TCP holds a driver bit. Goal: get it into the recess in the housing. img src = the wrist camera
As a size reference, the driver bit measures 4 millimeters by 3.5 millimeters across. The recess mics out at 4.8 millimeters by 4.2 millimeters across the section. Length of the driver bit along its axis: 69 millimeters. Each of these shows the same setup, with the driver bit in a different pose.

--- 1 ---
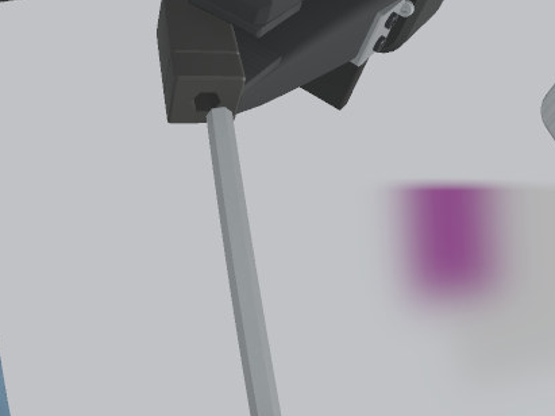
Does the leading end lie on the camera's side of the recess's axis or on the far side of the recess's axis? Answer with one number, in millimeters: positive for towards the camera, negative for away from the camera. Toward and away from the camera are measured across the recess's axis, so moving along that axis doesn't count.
-1.4

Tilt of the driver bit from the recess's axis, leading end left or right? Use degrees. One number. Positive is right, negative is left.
3

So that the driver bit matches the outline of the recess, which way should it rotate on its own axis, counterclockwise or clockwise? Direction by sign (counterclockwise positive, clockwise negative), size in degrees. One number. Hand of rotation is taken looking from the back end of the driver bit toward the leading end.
-15
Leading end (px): [218, 112]
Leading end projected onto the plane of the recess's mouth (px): [217, 105]
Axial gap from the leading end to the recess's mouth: 1.6 mm

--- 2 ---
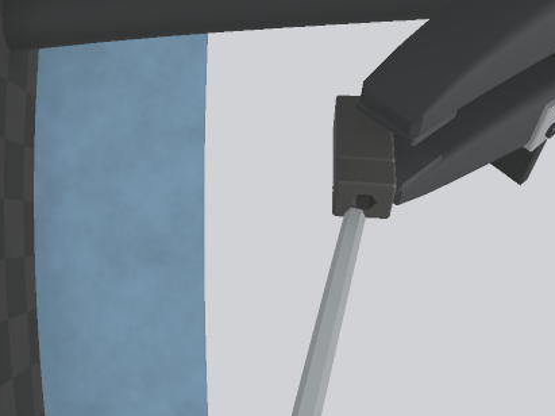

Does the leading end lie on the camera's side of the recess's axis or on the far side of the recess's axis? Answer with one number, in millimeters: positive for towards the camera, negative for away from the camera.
-3.1

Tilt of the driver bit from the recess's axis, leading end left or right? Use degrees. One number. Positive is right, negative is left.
9

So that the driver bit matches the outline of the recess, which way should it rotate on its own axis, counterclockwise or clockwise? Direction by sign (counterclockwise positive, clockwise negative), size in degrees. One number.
1
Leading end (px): [355, 215]
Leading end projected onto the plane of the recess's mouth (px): [355, 212]
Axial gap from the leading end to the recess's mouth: 0.7 mm

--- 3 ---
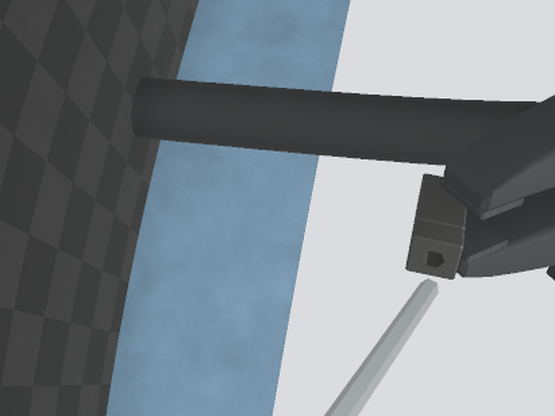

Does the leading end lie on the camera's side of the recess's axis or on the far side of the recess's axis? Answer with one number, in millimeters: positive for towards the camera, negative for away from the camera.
2.8

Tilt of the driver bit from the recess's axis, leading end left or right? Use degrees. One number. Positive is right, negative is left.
13

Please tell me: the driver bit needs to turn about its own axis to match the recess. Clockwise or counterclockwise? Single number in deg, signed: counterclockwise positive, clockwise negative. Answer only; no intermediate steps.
10
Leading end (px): [429, 287]
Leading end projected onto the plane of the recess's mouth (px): [435, 249]
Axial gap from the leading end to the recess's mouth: 11.2 mm

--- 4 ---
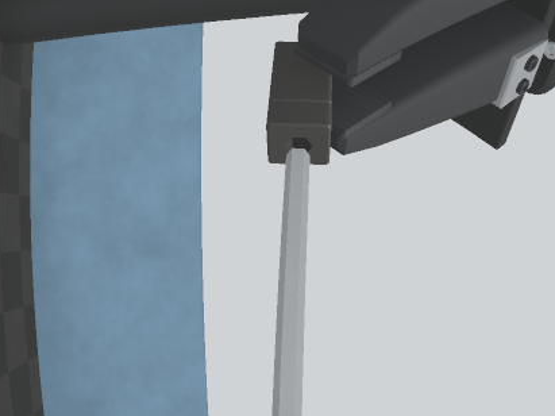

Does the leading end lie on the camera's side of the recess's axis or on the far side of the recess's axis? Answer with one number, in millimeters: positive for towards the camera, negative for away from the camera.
0.0

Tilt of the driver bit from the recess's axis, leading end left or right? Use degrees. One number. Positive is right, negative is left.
0

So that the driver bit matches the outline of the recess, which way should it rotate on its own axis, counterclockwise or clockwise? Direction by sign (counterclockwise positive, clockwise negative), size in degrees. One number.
0
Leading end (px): [298, 154]
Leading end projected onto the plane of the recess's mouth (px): [298, 145]
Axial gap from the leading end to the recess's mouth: 2.0 mm

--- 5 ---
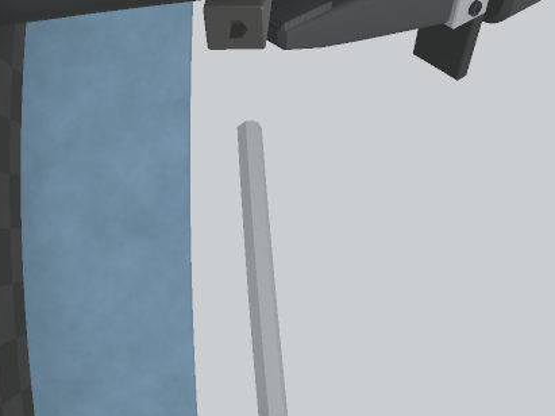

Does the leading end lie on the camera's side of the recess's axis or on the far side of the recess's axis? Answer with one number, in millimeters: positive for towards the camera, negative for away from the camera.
-1.9

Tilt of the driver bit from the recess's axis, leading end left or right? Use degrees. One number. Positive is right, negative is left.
-9

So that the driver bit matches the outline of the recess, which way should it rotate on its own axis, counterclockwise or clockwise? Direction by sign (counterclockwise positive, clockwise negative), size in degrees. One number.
15
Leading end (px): [249, 126]
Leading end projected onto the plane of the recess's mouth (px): [260, 40]
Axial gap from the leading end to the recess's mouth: 23.3 mm

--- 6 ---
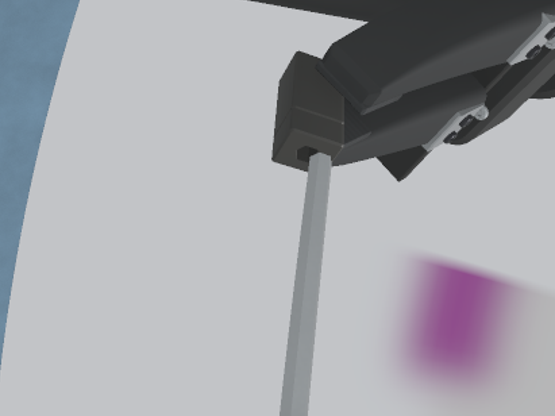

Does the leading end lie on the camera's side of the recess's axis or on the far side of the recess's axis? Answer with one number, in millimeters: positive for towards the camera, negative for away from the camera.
7.9

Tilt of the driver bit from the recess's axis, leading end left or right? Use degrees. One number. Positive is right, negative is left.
3

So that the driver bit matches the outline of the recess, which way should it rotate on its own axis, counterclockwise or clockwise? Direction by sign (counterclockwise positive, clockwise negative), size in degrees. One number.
-1
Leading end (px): [321, 159]
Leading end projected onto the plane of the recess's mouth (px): [322, 125]
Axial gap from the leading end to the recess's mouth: 8.3 mm

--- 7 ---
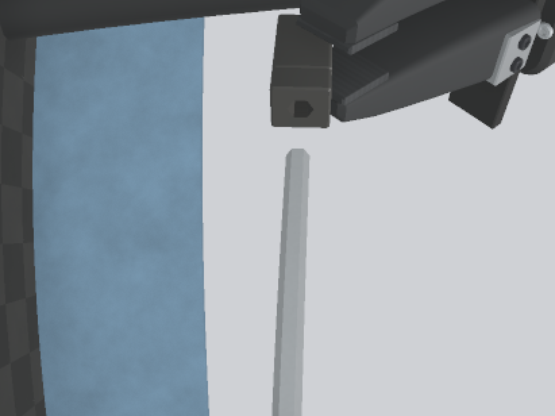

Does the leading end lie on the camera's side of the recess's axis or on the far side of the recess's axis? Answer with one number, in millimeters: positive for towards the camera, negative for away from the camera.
-0.1

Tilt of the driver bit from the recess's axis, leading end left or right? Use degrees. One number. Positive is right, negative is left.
0

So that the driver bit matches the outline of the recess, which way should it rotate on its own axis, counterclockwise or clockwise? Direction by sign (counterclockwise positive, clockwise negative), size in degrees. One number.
0
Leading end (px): [297, 154]
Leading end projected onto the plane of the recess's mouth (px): [300, 109]
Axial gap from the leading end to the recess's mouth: 11.4 mm

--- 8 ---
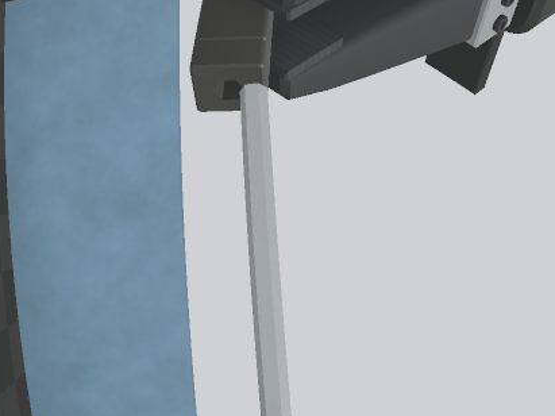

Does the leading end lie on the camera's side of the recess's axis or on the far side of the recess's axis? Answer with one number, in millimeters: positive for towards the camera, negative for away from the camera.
2.8

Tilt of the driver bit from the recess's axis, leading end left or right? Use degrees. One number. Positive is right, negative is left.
-7

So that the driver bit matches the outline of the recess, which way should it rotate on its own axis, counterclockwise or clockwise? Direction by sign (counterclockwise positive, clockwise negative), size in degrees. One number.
-6
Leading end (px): [253, 88]
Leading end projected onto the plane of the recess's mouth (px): [254, 79]
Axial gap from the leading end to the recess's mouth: 1.9 mm
